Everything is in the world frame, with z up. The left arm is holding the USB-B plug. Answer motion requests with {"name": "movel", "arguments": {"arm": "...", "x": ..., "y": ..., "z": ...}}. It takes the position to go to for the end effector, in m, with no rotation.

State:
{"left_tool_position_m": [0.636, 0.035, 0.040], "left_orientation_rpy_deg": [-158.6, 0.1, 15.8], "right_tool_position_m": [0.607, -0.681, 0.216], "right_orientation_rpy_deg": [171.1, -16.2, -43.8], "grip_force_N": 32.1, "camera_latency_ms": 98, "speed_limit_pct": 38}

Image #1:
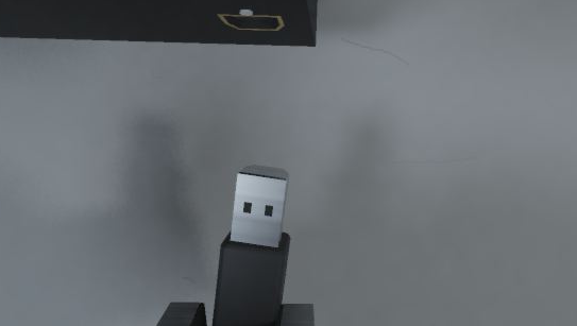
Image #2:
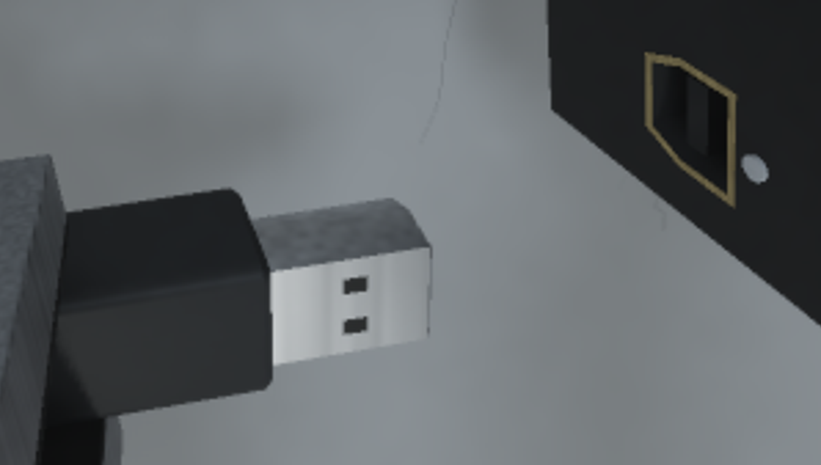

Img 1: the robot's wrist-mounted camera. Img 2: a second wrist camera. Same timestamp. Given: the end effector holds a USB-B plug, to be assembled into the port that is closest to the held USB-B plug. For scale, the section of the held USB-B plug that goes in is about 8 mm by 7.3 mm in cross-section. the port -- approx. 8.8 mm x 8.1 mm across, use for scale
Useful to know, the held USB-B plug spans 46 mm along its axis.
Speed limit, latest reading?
38%
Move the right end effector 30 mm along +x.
{"name": "movel", "arguments": {"arm": "right", "x": 0.637, "y": -0.681, "z": 0.216}}
